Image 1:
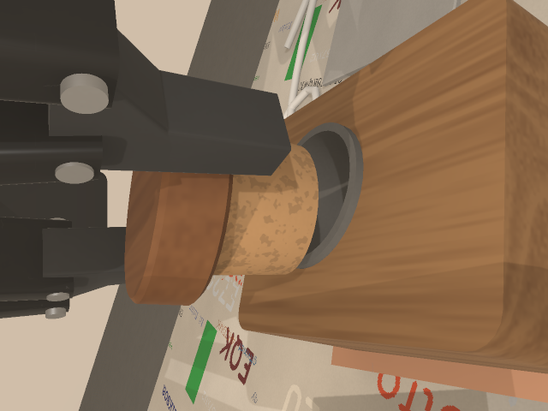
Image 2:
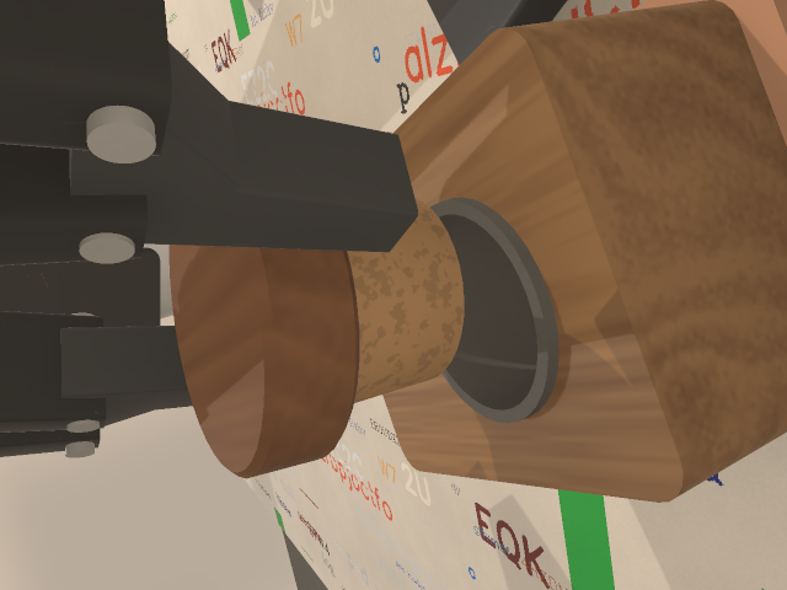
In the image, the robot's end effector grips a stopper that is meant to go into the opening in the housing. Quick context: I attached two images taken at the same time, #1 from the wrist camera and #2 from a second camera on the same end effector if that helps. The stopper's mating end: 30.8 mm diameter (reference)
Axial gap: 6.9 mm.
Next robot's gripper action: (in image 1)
Tilt the stopper's rear end 9.7 degrees up in the image and 2.5 degrees towards the camera, pivoting on its leading end. Shift the stopper 5.0 mm up in the image and 5.5 mm away from the camera. Then push it straight in.
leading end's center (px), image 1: [286, 209]
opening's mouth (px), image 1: [307, 193]
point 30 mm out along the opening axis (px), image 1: [189, 152]
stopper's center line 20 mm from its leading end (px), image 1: [198, 198]
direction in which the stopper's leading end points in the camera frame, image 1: [0.91, 0.12, 0.40]
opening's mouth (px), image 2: [469, 313]
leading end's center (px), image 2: [408, 289]
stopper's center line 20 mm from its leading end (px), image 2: [288, 305]
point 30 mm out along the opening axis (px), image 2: [289, 377]
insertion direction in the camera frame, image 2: [0.86, -0.28, 0.43]
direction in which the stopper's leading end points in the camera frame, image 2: [0.86, -0.12, 0.50]
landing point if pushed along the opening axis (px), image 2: [445, 277]
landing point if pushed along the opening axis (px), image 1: [311, 217]
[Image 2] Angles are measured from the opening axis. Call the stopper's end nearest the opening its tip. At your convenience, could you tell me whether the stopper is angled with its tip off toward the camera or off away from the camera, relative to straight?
Away
